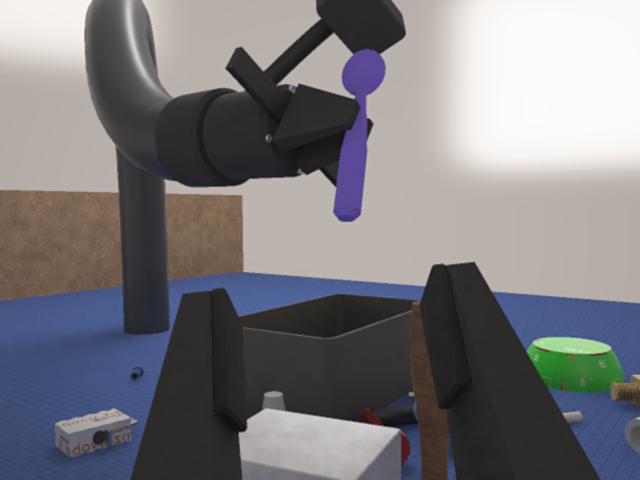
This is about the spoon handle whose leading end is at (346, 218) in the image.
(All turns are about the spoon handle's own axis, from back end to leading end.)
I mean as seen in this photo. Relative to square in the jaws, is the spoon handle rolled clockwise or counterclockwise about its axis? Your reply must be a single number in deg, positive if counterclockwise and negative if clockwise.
-22
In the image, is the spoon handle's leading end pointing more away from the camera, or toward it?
Toward
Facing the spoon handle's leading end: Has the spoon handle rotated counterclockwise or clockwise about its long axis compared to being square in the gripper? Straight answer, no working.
Clockwise
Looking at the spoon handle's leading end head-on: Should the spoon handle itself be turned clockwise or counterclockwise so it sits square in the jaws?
Counterclockwise
